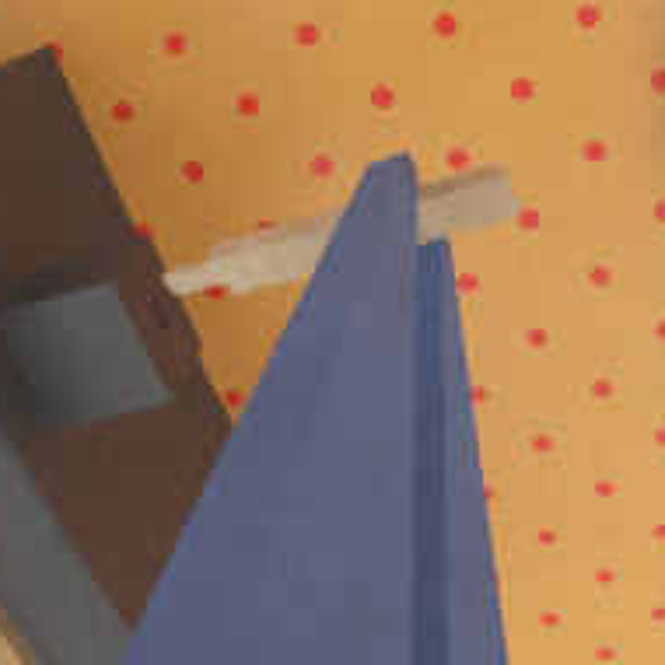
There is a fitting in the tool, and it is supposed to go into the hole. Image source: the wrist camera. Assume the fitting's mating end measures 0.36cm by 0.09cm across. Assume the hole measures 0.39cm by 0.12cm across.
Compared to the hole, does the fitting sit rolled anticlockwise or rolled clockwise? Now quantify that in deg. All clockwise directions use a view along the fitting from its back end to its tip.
Unclear from this view: probably between 18.0° anticlockwise and 68.0° anticlockwise. A closer look or another angle would help.
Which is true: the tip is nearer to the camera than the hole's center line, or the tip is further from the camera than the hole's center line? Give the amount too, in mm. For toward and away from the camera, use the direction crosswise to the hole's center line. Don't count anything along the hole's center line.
Nearer, 1 mm
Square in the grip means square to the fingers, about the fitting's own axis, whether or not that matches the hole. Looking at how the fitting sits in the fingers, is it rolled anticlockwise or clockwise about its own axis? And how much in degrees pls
Unclear from this view: somewhere between 9.0° clockwise and 41.0° anticlockwise. A closer look or another angle would help.
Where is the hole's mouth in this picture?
x=159, y=315
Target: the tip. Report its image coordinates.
x=169, y=284
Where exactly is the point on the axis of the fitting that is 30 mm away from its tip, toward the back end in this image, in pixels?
x=427, y=212
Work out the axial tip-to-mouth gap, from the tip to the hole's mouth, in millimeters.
3 mm
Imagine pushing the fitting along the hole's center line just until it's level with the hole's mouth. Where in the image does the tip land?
x=146, y=291
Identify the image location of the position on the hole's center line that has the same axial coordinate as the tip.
x=182, y=308
